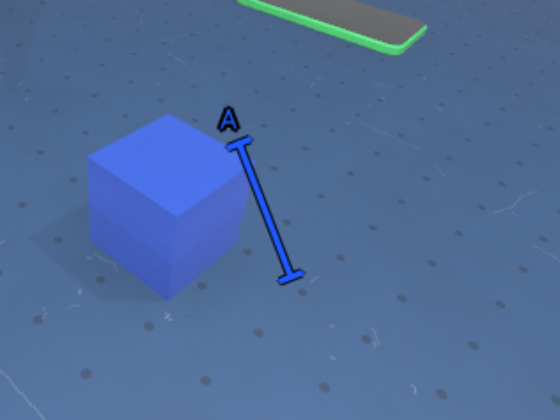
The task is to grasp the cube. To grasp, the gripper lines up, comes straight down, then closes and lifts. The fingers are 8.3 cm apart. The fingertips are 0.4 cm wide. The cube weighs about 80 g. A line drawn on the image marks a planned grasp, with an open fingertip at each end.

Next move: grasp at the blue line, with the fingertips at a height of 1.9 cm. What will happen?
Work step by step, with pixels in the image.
Open fingertips: (239, 143) and (291, 277)
Way in: clear.
Between the pads: nothing. They close 0.7 cm to the side of it.
Answer: The fingers miss it, and close on air.
